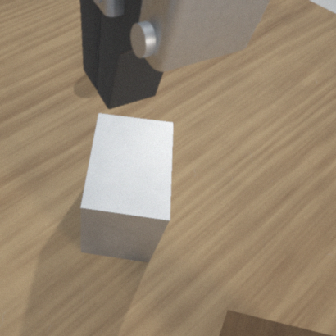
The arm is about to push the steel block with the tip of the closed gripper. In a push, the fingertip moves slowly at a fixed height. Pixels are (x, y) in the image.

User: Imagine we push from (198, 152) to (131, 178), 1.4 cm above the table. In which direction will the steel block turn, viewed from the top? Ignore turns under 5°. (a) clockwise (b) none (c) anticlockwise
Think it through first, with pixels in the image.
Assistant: In the image, it goes mostly left.
The center of mass is at (124, 190). Projected to the push's height, it's at (121, 204).
The push's line passes above the center of mass.
Pushing left, above the center of mass, turns it counterclockwise.
Answer: c
